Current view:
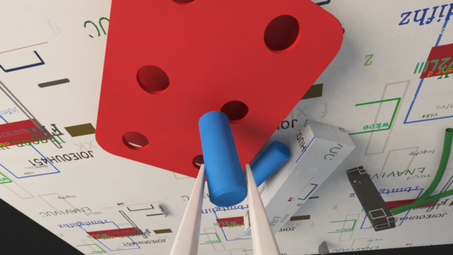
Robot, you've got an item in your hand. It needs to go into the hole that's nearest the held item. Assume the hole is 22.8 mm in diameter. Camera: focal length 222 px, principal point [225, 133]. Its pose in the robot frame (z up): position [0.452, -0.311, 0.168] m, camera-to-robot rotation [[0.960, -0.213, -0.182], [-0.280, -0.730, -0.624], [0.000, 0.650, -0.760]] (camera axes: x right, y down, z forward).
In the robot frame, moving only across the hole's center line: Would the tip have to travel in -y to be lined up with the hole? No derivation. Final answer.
Yes
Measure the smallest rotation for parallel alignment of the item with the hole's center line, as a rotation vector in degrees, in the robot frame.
[-10, -8, 0]
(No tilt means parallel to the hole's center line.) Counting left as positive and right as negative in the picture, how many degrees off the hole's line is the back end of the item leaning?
-10°
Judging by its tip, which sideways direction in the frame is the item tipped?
Left
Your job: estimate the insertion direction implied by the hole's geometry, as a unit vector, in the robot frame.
[0.00, 0.00, -1.00]
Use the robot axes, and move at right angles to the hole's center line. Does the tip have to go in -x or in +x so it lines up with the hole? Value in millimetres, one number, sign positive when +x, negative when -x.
+15.7
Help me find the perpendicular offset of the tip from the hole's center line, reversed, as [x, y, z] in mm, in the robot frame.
[15.7, -4.8, 0.0]
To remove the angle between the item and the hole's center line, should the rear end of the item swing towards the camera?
Yes
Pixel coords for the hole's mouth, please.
[234, 112]
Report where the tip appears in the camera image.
[213, 120]
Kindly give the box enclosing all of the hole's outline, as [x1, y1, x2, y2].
[220, 100, 249, 124]
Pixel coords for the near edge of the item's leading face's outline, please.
[213, 111]
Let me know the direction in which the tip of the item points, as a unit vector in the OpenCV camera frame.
[-0.18, -0.73, 0.66]
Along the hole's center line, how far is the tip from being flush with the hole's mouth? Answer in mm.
10.3 mm
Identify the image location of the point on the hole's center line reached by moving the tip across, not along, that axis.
[235, 120]
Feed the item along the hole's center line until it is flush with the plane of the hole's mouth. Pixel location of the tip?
[213, 112]
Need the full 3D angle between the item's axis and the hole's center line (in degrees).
13
